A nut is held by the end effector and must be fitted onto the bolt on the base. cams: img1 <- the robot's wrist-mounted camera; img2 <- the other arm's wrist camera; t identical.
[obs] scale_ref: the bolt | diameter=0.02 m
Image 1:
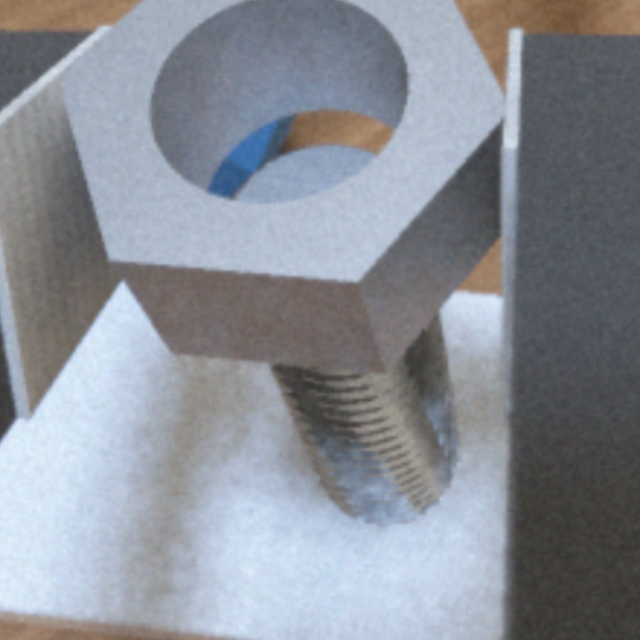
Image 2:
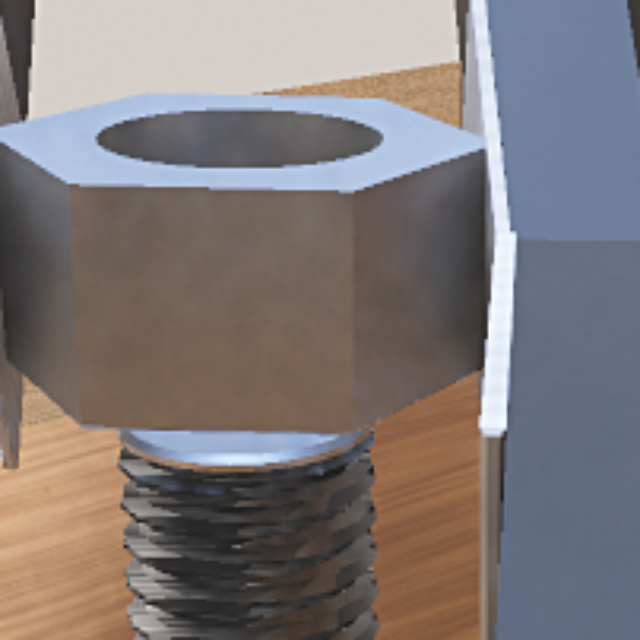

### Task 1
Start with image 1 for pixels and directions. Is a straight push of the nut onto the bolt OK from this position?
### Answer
Yes. It's lined up and straight, so push it straight on.
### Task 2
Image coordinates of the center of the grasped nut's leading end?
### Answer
[315, 202]
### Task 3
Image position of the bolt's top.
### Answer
[323, 226]
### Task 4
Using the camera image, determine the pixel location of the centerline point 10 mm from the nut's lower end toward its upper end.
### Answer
[295, 140]
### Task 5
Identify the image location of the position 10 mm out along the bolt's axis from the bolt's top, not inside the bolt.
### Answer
[307, 169]
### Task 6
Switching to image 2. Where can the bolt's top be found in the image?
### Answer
[245, 413]
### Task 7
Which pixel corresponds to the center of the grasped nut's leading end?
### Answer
[244, 361]
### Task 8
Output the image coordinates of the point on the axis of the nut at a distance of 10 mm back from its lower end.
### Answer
[242, 231]
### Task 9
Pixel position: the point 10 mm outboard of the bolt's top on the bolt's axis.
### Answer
[239, 286]
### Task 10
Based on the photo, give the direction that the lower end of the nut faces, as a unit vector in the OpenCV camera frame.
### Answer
[-0.02, 0.94, 0.35]
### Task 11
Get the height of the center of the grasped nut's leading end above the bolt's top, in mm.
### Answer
4
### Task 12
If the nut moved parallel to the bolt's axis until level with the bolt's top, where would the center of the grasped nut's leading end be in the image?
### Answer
[246, 414]
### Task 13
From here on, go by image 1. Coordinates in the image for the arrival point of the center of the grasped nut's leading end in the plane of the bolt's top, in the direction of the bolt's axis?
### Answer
[322, 224]
